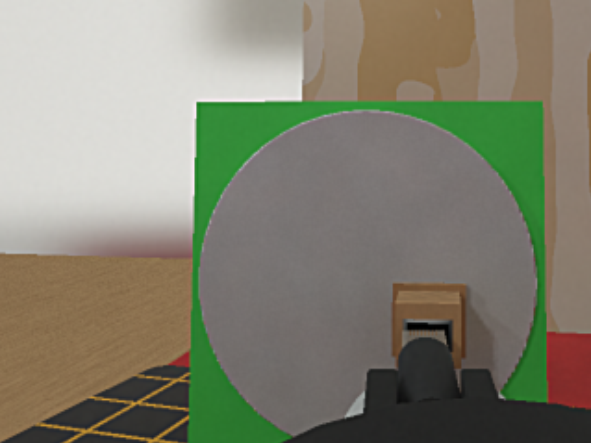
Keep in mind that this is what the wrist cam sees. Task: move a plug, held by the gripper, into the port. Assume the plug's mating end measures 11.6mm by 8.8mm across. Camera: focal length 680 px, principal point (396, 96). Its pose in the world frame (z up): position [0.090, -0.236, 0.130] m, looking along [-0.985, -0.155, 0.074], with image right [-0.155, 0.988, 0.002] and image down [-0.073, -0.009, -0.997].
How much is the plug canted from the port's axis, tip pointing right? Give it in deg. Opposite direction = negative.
-4.1
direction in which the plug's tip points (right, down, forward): [0.00, 0.00, 1.00]
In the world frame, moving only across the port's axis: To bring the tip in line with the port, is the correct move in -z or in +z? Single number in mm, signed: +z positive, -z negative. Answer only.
1
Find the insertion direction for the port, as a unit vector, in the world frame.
[-1.00, -0.09, 0.00]
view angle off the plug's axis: 20.0 degrees
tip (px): (422, 342)
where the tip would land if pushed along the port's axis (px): (423, 338)
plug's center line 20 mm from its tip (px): (426, 372)
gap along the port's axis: 4 mm
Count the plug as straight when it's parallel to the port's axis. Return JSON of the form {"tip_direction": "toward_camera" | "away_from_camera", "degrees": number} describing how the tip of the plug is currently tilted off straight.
{"tip_direction": "toward_camera", "degrees": 3.9}
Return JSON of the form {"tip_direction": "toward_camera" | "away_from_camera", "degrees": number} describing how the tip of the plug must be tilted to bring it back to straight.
{"tip_direction": "away_from_camera", "degrees": 3.9}
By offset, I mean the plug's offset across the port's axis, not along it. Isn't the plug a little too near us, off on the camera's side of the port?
No
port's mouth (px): (428, 335)
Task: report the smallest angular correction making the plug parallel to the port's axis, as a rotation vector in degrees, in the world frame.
[0, -4, -4]
